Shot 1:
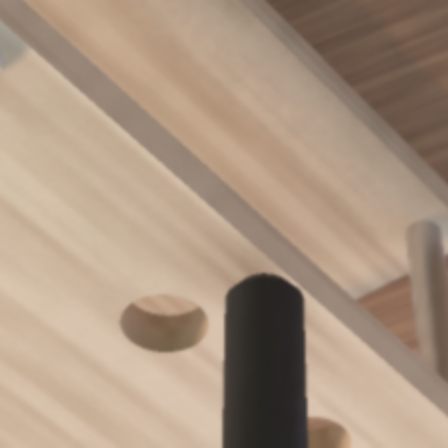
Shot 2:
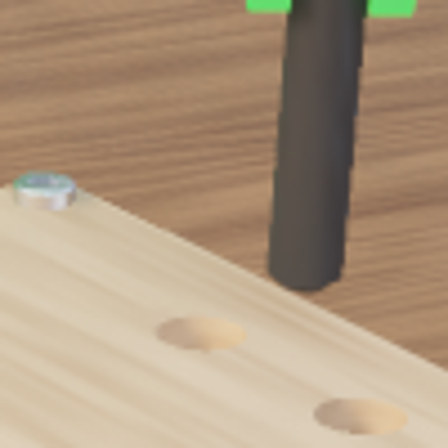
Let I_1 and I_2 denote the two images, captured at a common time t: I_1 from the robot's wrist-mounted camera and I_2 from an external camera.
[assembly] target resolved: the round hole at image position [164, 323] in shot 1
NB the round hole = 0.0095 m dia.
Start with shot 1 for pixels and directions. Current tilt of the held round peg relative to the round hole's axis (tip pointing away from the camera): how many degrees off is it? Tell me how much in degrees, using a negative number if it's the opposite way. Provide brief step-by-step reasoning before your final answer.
If it were straight, the held round peg would be seen about 51° from end-on
It's seen about 58° from end-on
Its tail end leans 58 - 51 = 7° further from the camera, so its tip points nearer to the camera
Answer: -7

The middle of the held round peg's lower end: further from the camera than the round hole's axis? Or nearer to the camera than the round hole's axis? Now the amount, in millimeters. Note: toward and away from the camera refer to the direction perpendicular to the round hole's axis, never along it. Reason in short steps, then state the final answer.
Shot 1: tip at (264, 287), round hole at (164, 323)
Shot 2: tip at (303, 281), round hole at (200, 333)
Let g be the gap along the axis, d the offset away from shot 1's camera, and s the offset to the right in shot 1
s ≈ 10.2 mm
In shot 1 it looks -3.9 mm out along the axis: 0.8 g + 0.6 d - 0.02 s = -3.9
In shot 2 it looks 6.0 mm out along the axis: 0.93 g - 0.37 d = 6.0
Solving: g = 2.6 mm, d = -9.6 mm
Answer: Nearer, 9.6 mm

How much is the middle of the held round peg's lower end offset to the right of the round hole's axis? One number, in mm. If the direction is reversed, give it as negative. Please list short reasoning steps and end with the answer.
Tip at (264, 287), round hole at (164, 323)
Gap along the axis ≈ 2.7 mm
Pushed straight in, it lands at (264, 266)
Its miss has a component of 97.9 px to the right
Scale that way ≈ 9.6 px/mm
Offset = 97.9 / 9.6 = 10.2 mm
Answer: 10.2

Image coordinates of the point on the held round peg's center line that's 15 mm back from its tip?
(265, 436)

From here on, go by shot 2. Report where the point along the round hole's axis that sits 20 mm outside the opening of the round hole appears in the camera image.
(212, 150)

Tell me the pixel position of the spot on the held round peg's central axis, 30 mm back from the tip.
(326, 19)

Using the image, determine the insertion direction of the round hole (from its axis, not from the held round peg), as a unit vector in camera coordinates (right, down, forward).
[0.01, 0.89, 0.46]

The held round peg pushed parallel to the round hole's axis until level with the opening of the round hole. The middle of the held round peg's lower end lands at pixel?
(302, 304)
